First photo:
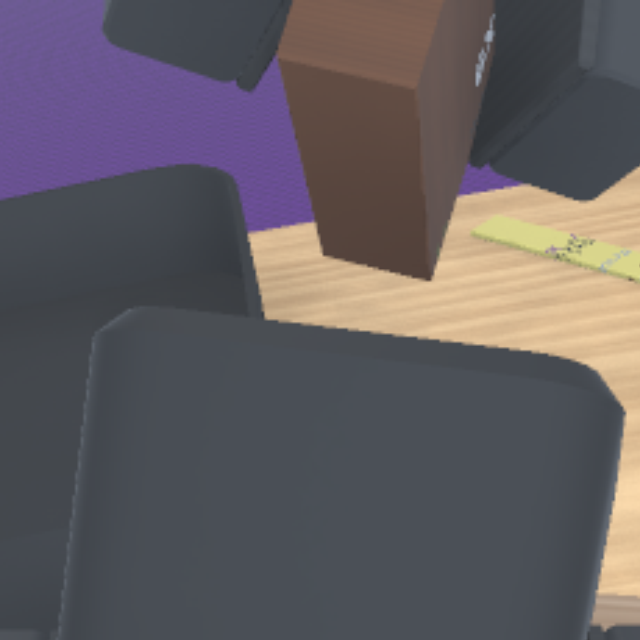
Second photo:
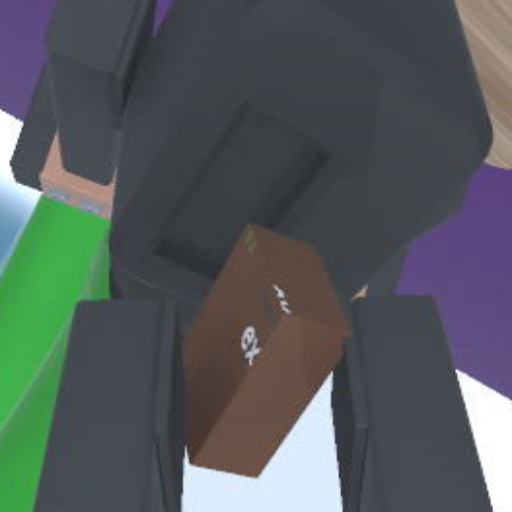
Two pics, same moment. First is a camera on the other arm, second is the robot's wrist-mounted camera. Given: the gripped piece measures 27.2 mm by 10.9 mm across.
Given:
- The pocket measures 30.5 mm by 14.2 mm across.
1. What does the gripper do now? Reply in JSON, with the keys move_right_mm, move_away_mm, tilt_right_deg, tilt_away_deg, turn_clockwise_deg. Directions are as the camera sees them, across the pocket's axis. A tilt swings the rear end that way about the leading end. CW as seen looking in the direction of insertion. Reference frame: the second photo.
{"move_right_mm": 0.2, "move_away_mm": -4.7, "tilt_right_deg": -11, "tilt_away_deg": 8, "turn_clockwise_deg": 2}

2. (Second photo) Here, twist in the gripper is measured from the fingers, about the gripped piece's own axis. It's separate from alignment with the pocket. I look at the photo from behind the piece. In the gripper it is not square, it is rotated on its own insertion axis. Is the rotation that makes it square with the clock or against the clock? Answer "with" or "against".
against
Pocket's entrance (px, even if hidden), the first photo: [319, 380]
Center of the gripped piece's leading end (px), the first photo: [362, 183]
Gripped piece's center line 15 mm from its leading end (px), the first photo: [414, 18]
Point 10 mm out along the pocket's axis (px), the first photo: [336, 263]
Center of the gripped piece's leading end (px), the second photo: [237, 309]
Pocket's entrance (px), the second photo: [237, 215]
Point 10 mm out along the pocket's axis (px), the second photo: [238, 260]
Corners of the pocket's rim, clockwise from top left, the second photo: [250, 118], [332, 164], [228, 294], [152, 261]
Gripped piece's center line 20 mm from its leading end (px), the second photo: [268, 399]
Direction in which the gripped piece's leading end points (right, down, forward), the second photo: [-0.24, -0.71, 0.66]
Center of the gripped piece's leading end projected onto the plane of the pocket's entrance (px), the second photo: [237, 239]
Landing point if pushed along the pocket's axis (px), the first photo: [334, 372]
